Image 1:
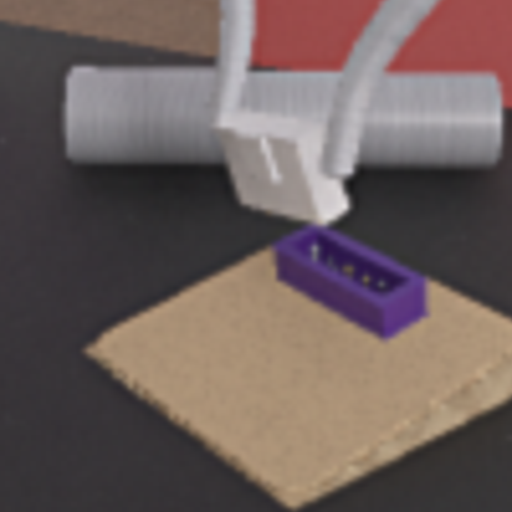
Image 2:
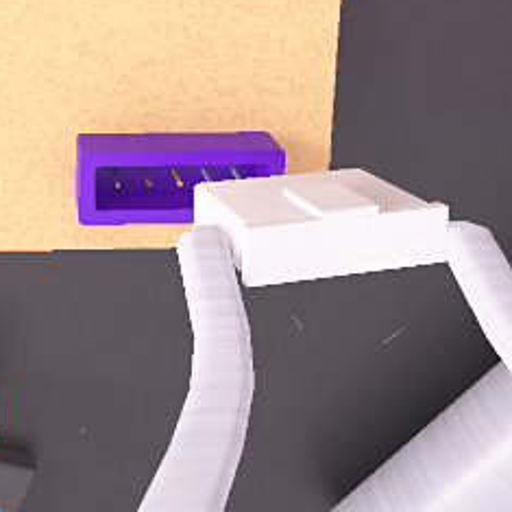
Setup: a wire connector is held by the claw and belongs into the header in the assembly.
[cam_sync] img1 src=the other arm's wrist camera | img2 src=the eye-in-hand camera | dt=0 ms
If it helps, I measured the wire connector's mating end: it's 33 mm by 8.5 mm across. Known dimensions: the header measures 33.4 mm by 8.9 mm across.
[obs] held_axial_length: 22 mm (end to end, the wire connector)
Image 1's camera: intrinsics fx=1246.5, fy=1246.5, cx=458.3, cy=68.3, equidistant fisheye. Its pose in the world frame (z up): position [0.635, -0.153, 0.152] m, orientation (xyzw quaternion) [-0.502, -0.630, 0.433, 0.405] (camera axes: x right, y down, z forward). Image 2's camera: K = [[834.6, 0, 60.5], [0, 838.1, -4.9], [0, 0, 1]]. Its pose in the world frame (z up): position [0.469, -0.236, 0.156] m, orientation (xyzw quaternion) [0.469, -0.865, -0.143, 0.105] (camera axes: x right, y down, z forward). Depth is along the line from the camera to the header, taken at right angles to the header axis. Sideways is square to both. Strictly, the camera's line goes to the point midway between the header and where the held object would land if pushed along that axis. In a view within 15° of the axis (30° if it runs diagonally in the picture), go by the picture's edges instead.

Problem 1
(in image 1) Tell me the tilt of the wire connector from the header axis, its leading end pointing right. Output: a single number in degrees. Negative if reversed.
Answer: +11
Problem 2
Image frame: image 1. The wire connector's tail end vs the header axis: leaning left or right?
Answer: left
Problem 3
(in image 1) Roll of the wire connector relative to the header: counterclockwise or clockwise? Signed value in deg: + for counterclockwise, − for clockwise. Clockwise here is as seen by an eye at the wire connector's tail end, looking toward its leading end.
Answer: 0
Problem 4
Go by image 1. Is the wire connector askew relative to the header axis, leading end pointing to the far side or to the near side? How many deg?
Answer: near side, 6°
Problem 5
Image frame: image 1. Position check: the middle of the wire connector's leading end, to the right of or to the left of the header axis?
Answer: left
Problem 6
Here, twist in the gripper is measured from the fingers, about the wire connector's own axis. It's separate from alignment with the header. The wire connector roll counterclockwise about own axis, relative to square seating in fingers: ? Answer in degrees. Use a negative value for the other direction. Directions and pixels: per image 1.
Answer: +1
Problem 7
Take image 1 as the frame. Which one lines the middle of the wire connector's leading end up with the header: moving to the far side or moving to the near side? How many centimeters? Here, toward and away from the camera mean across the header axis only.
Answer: near side, 1.07 cm
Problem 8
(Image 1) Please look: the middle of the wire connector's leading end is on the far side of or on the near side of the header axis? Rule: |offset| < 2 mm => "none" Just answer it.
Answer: far side
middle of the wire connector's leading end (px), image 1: x=293, y=206
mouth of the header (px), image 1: x=347, y=262
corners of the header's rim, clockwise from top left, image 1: x=287, y=245, x=315, y=230, x=410, y=280, x=382, y=296
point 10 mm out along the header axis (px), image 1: x=343, y=226
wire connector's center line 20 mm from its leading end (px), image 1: x=268, y=131
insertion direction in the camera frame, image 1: [0.04, 0.91, 0.41]
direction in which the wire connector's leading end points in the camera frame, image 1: [0.24, 0.91, 0.33]
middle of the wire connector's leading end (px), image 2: x=279, y=198
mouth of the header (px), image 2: x=182, y=187
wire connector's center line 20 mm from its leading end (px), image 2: x=344, y=241
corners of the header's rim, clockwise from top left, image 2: x=94, y=166, x=269, y=164, x=267, y=208, x=94, y=210
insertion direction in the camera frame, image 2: [-0.05, -0.19, 0.98]
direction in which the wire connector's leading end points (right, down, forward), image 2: [-0.25, -0.10, 0.96]
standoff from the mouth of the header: 1.04 cm
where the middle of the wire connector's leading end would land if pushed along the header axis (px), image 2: x=262, y=175
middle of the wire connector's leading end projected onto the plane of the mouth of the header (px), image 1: x=297, y=243
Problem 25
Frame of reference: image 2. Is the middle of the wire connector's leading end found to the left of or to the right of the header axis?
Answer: right
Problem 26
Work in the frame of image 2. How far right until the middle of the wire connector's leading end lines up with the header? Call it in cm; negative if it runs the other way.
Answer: -1.44
